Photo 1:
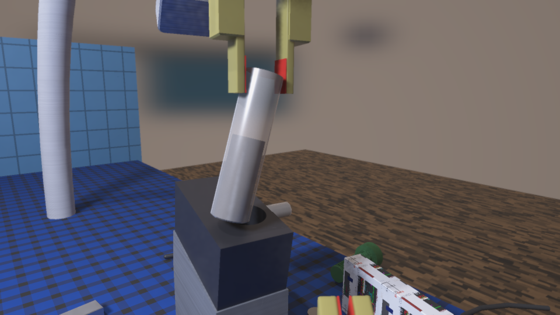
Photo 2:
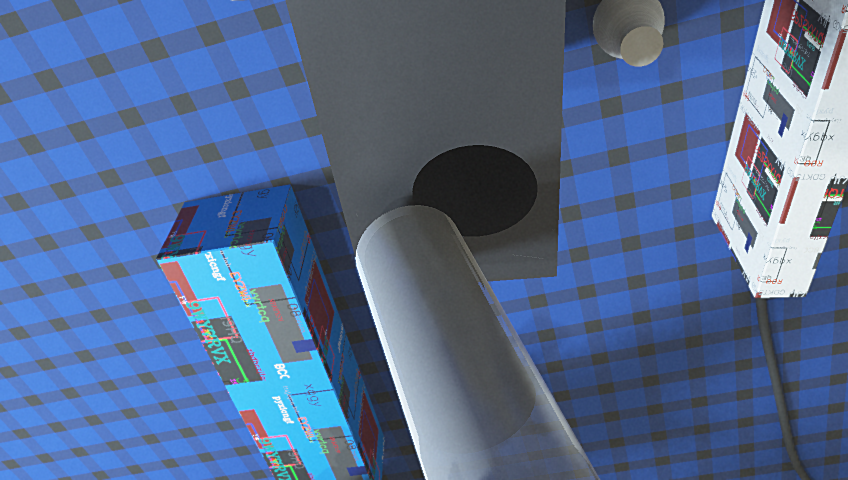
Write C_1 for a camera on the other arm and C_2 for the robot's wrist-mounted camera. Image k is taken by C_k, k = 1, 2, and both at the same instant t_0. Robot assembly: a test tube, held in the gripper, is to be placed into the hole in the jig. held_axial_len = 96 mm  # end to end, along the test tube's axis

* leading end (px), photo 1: [229, 217]
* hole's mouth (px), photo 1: [245, 214]
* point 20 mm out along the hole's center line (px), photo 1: [247, 188]
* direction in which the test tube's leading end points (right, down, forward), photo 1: [-0.23, 0.97, 0.02]
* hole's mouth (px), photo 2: [474, 193]
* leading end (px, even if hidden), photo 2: [407, 249]
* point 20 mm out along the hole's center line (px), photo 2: [479, 257]
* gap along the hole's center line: 6.3 mm
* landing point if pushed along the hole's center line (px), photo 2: [408, 230]
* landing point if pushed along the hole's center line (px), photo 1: [229, 226]
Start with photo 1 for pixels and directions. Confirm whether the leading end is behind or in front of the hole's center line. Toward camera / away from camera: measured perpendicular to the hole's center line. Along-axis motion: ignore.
in front
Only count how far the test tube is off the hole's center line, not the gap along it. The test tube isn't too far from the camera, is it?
No, it isn't.
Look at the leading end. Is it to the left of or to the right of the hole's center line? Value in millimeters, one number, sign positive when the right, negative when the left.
-10.6
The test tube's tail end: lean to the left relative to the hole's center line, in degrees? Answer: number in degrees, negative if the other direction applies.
-9.4
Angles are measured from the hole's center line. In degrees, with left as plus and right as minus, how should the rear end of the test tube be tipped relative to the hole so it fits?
+9.4°
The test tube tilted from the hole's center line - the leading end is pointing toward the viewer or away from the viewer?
toward
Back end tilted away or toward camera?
away
